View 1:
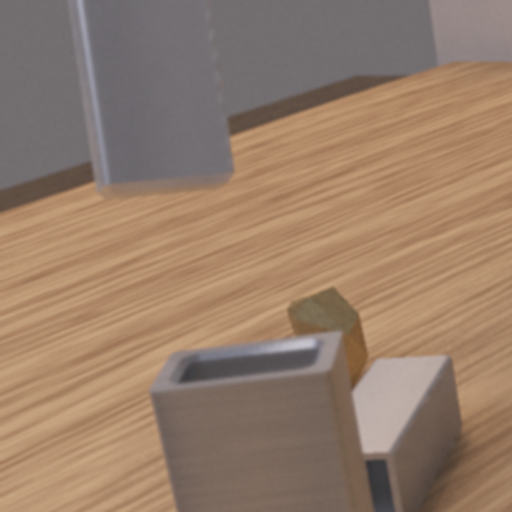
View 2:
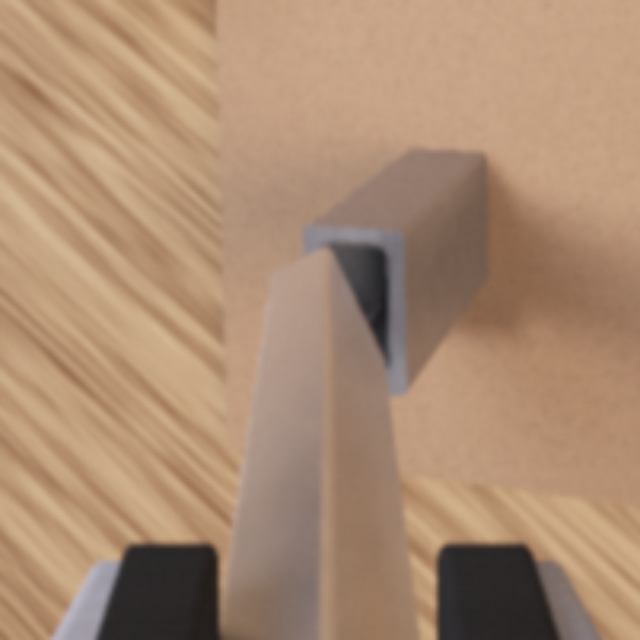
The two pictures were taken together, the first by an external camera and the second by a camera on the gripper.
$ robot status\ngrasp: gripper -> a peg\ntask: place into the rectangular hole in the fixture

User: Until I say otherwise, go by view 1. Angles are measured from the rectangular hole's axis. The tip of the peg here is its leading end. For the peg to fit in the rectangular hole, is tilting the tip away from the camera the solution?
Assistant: Yes
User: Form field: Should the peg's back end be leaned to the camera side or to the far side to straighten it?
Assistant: The back end should be leaned 19° to the camera side.
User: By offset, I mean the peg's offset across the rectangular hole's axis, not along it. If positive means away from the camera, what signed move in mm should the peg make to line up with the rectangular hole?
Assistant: -6.7 mm
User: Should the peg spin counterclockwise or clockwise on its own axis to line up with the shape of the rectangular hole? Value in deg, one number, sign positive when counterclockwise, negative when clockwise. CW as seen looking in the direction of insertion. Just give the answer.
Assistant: -25
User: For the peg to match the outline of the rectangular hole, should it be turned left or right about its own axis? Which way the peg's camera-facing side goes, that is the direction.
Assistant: Left
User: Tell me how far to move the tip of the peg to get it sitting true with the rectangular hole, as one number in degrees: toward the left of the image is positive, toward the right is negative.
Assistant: -3°
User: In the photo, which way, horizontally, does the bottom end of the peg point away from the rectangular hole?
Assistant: Left
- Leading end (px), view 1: (167, 191)
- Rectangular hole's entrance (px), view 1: (247, 361)
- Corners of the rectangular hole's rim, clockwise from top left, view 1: (187, 356), (320, 340), (311, 365), (172, 382)
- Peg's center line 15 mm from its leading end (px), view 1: (152, 91)
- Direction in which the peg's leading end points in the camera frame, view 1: [0.14, 0.99, 0.02]
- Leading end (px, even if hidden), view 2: (328, 317)
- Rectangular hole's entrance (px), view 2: (354, 310)
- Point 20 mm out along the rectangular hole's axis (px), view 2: (313, 352)
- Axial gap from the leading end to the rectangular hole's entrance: 26.5 mm
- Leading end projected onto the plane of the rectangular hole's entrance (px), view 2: (381, 265)
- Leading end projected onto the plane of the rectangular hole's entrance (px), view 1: (202, 356)
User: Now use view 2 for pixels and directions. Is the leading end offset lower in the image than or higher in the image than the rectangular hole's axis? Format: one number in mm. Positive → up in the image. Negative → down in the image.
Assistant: 8.0
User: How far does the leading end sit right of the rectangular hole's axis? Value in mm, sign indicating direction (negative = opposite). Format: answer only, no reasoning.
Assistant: 4.7
